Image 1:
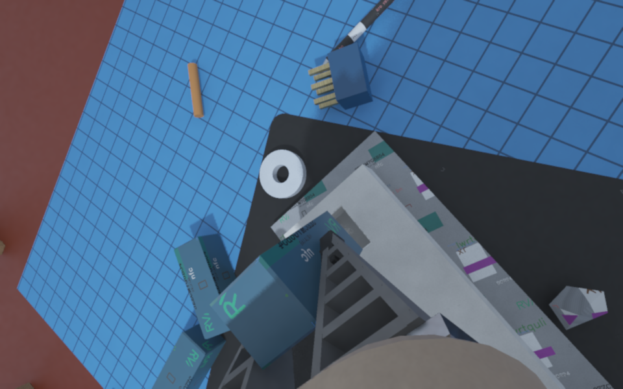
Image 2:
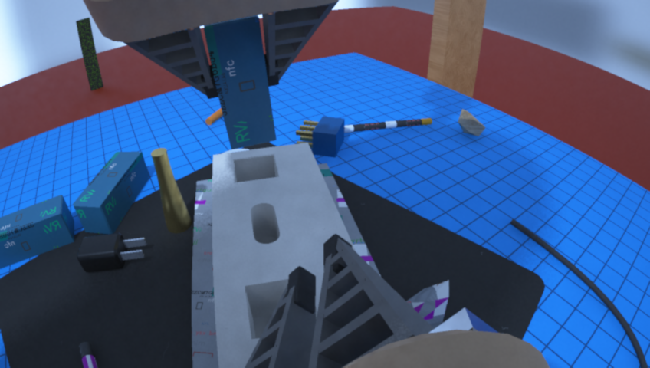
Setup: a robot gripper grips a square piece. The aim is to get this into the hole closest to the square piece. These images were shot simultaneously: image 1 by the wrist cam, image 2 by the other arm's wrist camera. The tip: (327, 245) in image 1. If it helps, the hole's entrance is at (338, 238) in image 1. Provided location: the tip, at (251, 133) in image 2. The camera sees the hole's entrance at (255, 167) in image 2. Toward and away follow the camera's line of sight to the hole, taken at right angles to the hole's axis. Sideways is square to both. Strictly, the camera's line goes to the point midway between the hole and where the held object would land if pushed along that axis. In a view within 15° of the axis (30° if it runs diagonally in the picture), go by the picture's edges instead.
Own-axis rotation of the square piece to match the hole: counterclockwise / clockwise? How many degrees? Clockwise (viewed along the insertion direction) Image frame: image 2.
Clockwise, 1 degree
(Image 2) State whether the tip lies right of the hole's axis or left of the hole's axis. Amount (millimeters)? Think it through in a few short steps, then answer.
Tip at (251, 133), hole at (255, 167)
Gap along the axis ≈ 28.3 mm
Pushed straight in, it lands at (255, 168)
Its miss has a component of 0.4 px right
Scale that way ≈ 1.4 px/mm
Offset = 0.4 / 1.4 = 0.3 mm
=> Right, 0.3 mm
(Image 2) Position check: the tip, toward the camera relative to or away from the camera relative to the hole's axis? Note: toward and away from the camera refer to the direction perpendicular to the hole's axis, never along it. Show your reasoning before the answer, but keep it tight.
Image 2: tip at (251, 133), hole at (255, 167)
Image 1: tip at (327, 245), hole at (338, 238)
Let g be the gap along the axis, d the offset away from image 2's camera, and s the offset to the right in image 2
s ≈ 0.3 mm
In image 2 it looks 23.2 mm out along the axis: 0.85 g + 0.52 d = 23.2
In image 1 it looks 1.5 mm across the axis (down is positive): -0.96 d - 0.29 s = 1.5
Solving: g = 28.3 mm, d = -1.7 mm
=> Toward
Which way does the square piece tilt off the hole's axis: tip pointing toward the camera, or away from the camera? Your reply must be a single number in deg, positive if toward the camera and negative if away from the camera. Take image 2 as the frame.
-8
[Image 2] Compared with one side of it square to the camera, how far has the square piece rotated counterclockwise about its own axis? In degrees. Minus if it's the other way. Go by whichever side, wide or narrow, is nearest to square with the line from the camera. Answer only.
0
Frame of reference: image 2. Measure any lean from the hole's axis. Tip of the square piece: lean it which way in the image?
Left
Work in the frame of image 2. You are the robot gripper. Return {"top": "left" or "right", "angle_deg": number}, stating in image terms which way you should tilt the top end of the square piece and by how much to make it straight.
{"top": "right", "angle_deg": 4}
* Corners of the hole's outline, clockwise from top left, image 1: (308, 234), (341, 206), (370, 242), (336, 269)
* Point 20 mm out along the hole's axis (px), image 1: (329, 241)
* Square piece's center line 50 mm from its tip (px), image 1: (296, 278)
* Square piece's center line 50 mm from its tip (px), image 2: (238, 66)
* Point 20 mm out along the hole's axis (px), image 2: (252, 142)
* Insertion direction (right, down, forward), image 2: [0.00, 0.82, 0.57]
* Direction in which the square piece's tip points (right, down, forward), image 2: [0.04, 0.72, 0.69]
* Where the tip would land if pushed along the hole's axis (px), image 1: (340, 239)
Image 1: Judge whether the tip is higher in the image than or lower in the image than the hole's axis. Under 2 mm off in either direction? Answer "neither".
neither
